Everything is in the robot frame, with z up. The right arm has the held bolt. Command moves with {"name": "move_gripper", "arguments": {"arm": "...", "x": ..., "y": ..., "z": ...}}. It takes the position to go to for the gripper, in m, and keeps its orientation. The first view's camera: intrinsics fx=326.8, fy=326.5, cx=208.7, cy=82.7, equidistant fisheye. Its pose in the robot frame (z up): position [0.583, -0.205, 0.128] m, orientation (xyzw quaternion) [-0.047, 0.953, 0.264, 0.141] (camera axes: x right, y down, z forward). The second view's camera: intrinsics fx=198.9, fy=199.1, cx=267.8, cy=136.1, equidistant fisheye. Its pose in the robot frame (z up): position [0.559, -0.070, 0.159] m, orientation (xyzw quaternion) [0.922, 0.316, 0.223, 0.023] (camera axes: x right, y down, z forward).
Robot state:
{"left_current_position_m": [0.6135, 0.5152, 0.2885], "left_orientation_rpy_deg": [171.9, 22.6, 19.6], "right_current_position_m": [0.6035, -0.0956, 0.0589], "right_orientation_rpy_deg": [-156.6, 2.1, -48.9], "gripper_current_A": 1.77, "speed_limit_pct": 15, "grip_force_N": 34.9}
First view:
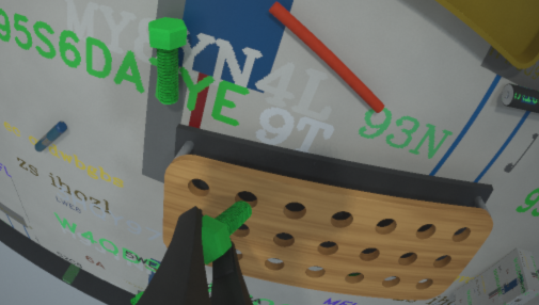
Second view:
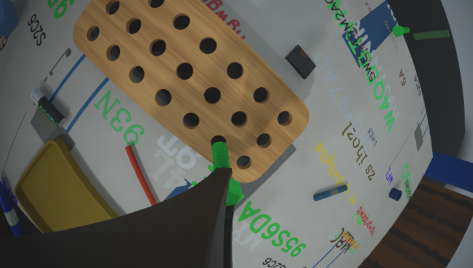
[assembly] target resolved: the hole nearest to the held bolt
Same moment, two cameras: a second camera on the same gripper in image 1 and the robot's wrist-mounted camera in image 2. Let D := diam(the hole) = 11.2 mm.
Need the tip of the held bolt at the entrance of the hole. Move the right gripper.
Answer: {"name": "move_gripper", "arguments": {"arm": "right", "x": 0.6033, "y": -0.0946, "z": 0.0517}}

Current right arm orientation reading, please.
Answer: [-156.6, 2.1, -48.9]
